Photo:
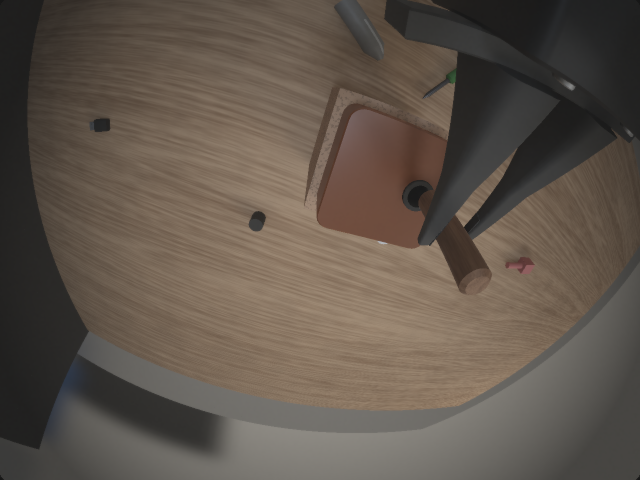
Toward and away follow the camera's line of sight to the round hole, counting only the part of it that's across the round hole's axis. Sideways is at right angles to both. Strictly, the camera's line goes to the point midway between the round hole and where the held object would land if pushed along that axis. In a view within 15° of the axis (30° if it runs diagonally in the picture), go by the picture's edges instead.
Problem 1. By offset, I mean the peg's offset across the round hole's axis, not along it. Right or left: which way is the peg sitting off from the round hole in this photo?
right

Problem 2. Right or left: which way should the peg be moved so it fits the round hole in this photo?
left

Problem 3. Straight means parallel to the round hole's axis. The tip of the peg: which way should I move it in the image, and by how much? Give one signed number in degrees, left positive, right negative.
4°

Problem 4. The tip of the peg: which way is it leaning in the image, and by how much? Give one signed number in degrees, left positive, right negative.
-4°
